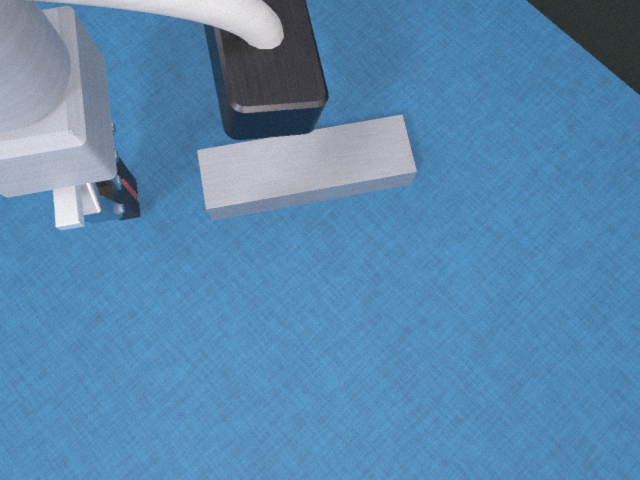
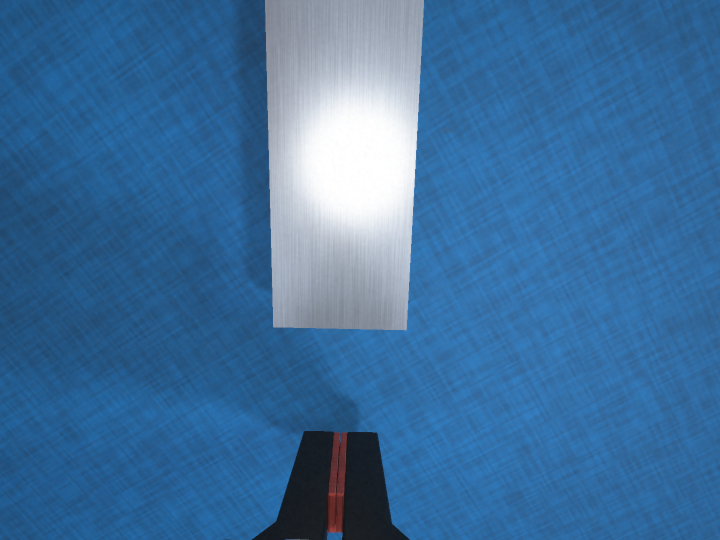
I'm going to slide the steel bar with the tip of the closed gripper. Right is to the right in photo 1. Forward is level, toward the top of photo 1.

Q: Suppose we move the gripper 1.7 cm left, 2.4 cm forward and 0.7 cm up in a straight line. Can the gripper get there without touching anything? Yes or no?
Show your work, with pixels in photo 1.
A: Path of the gripper's tip: (128, 199) to (97, 155)
Height above the table: 1.1 cm to 1.7 cm
Nothing is in the way.
Answer: Yes
